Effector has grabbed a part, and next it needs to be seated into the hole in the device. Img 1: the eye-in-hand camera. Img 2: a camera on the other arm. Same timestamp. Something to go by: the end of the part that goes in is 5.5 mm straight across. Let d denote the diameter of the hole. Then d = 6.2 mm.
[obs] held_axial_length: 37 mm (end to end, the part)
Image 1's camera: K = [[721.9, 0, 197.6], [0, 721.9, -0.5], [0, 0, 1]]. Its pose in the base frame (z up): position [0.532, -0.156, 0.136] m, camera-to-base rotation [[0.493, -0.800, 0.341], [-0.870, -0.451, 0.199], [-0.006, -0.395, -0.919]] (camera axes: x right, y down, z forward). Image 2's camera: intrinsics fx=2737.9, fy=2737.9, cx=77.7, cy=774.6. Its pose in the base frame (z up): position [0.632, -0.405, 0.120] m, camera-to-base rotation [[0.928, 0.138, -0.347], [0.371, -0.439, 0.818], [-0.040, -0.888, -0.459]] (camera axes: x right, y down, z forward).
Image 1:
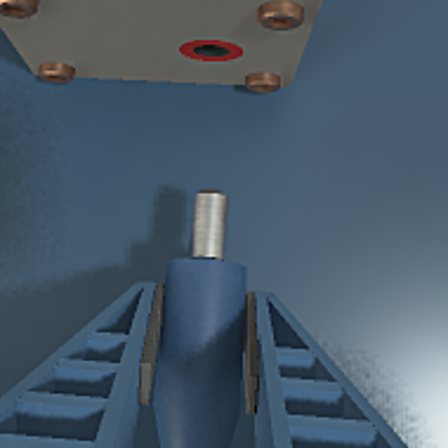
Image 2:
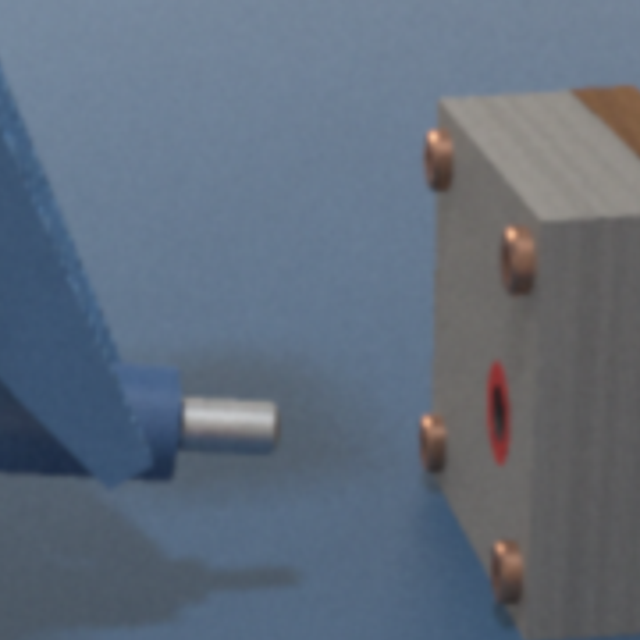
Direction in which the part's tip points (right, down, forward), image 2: [1.00, 0.04, 0.09]
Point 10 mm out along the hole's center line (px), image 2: (404, 419)
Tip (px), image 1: (211, 192)
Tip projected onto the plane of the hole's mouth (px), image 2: (501, 414)
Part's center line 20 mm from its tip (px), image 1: (202, 331)
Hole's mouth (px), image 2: (498, 413)
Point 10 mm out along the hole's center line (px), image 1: (208, 108)

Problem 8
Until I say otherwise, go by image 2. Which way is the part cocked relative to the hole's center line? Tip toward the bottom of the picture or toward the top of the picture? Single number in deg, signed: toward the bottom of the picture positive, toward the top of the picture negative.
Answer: 6.8
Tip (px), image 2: (277, 429)
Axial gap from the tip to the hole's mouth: 23.6 mm
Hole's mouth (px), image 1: (211, 50)
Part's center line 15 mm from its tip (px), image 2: (134, 422)
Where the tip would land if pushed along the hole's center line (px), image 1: (217, 50)

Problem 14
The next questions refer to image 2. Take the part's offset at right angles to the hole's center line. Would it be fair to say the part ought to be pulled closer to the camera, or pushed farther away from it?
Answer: pushed

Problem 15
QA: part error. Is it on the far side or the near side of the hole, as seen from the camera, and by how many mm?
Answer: Near side, 1.1 mm
